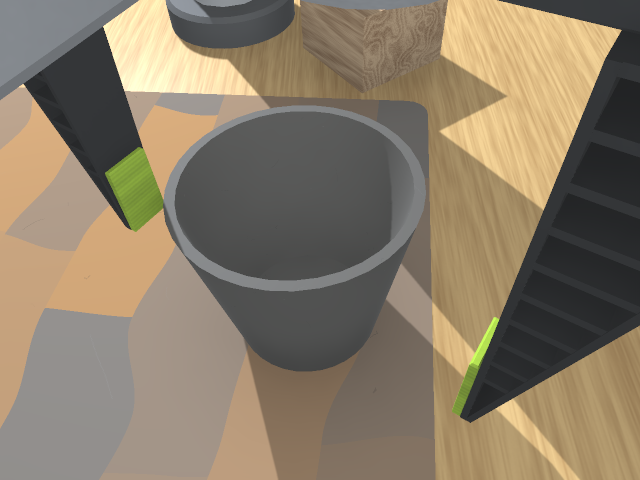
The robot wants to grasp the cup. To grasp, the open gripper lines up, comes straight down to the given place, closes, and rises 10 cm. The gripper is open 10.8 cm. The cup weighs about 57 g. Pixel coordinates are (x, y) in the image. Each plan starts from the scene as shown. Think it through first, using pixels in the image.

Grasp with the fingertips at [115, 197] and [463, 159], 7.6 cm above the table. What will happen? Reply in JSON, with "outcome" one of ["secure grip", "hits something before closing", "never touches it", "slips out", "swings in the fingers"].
Way in: clear.
Between the pads: nothing. They close 0.3 cm short of it.
Answer: {"outcome": "never touches it"}

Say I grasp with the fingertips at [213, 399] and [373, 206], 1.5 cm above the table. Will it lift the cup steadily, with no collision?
Way in: clear.
The fingers overlap it by 5.8 cm from their tips.
Width at the pads: 7.6 cm
Once gripped, the pads press on it head-on.
Weight: about 57 g
Center of mass: [302, 259], 0.0 cm horizontally from the middle of where it's gripped
The pads can hold that.
Answer: Yes

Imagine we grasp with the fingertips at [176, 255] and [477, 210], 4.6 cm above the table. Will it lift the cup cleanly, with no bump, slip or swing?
Way in: clear.
The fingers overlap it by 2.6 cm from their tips.
Width at the pads: 8.0 cm
Once gripped, the pads press on it about 10° from head-on.
Weight: about 57 g
Center of mass: [302, 259], 0.2 cm horizontally from the middle of where it's gripped
The pads can hold that.
Answer: Yes

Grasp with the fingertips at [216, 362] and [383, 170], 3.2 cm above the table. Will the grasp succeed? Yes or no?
Way in: clear.
The fingers overlap it by 4.0 cm from their tips.
Width at the pads: 7.6 cm
Once gripped, the pads press on it head-on.
Weight: about 57 g
Center of mass: [302, 259], 0.1 cm horizontally from the middle of where it's gripped
The pads can hold that.
Answer: Yes

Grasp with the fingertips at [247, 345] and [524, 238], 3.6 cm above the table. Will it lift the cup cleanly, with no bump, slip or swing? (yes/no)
Way in: a finger hits the cup at [223, 273].
Answer: no

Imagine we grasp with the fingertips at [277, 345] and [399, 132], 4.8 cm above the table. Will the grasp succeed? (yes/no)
Way in: clear.
The fingers overlap it by 2.5 cm from their tips.
Width at the pads: 7.8 cm
Once gripped, the pads press on it about 15° from head-on.
Weight: about 57 g
Center of mass: [302, 259], 1.4 cm horizontally from the middle of where it's gripped
The pads can hold that.
Answer: yes

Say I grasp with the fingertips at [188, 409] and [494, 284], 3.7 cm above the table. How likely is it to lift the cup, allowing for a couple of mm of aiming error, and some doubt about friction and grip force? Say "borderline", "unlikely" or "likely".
Way in: clear.
The fingers overlap it by 3.6 cm from their tips.
They meet a corner or a slope.
That's too steep for friction to hold.
Answer: unlikely

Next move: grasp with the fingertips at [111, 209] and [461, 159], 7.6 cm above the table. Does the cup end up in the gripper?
Way in: clear.
Between the pads: nothing. They close 0.3 cm short of it.
Answer: No.
